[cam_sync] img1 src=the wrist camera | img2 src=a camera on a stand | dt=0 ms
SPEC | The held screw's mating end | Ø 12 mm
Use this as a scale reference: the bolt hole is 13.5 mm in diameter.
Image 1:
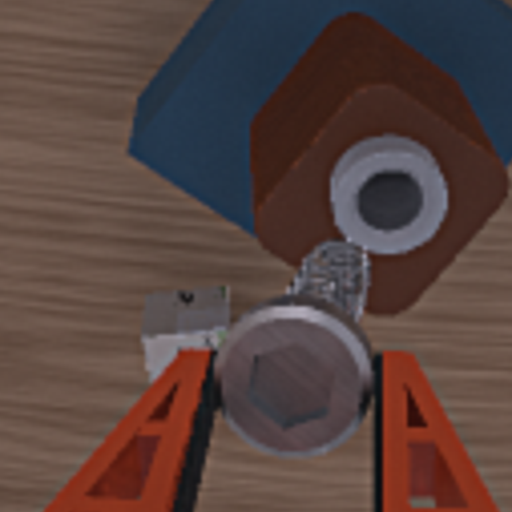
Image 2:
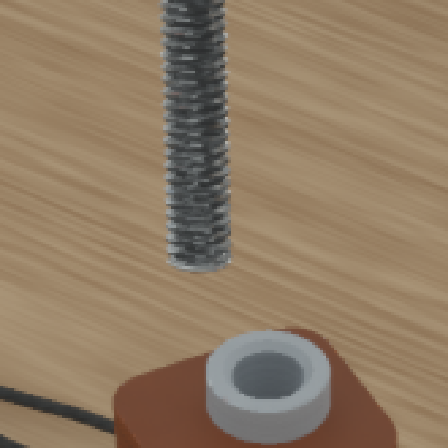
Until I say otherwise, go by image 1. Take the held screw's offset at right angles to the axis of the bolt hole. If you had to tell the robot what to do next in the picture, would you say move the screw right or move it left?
I'd say move it right.
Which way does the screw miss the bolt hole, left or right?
left
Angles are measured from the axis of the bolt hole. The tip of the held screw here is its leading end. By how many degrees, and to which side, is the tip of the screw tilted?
5° to the right
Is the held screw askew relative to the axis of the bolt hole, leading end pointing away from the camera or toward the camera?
Away
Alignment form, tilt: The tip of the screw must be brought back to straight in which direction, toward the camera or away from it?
The tip must be brought back 21° toward the camera.
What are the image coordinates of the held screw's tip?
(338, 270)
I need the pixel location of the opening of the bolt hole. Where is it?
(391, 204)
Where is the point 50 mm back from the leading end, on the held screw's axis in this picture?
(311, 335)
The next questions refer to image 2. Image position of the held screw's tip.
(199, 263)
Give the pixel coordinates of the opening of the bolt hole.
(267, 369)
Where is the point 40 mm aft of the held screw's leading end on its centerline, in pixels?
(194, 45)
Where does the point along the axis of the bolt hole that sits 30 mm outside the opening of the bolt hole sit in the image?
(265, 242)
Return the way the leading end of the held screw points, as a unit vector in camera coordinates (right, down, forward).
[-0.03, 0.91, 0.41]
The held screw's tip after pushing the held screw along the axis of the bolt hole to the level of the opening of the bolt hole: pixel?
(202, 355)
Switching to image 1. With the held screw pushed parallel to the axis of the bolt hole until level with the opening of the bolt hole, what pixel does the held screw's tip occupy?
(327, 214)
